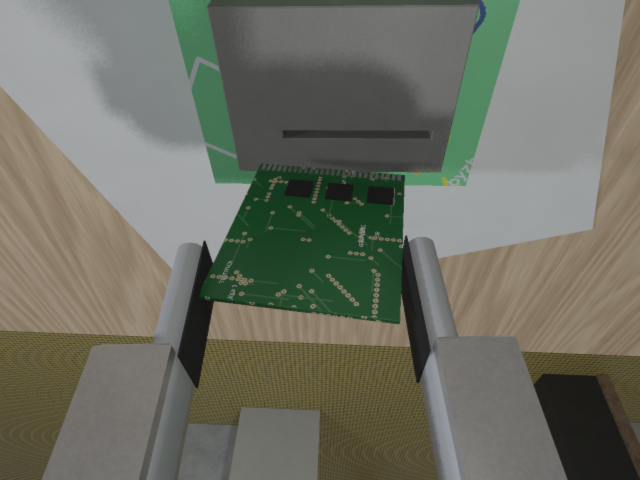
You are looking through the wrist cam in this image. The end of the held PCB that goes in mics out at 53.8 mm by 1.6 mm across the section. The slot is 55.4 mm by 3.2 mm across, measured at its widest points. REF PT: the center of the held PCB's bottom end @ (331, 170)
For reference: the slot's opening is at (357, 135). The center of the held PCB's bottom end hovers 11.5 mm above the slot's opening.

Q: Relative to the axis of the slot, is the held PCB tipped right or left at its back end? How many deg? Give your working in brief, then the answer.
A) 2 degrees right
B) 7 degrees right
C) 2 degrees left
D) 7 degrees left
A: Leading end at (331, 170)
50 mm back along its center line: (306, 268)
If it were straight, that would be at (327, 276)
The difference has a component of 20.4 px left
At about 3.46 px/mm, that's 20.4 / 3.46 = 5.9 mm
Its back end leans asin(5.9 / 50) = 7° that way, so its leading end points right
Answer: D

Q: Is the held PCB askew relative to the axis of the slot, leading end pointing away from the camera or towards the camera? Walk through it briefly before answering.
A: Leading end at (331, 170)
50 mm back along its center line: (306, 268)
If it were straight, that would be at (327, 276)
The difference has a component of 6.5 px towards the camera
At about 2.19 px/mm, that's 6.5 / 2.19 = 3.0 mm
Its back end leans asin(3.0 / 50) = 3° that way, so its leading end points away from the camera
Answer: away

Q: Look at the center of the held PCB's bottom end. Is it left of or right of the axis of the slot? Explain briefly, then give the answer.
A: Leading end at (331, 170), slot at (357, 135)
Gap along the axis ≈ 11.5 mm
Pushed straight in, it lands at (332, 152)
Its miss has a component of 24.9 px left
Scale that way ≈ 2.62 px/mm
Offset = 24.9 / 2.62 = 9.5 mm
Answer: left

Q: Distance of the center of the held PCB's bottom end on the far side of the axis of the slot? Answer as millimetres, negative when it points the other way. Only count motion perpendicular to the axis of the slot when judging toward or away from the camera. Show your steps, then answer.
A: Leading end at (331, 170), slot at (357, 135)
Gap along the axis ≈ 11.5 mm
Pushed straight in, it lands at (332, 152)
Its miss has a component of 17.2 px away from the camera
Scale that way ≈ 2.23 px/mm
Offset = 17.2 / 2.23 = 7.7 mm
Answer: 7.7
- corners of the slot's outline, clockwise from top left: (283, 131), (432, 131), (430, 139), (284, 138)
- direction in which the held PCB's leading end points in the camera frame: [0.16, -0.68, 0.72]
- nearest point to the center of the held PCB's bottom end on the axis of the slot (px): (357, 153)
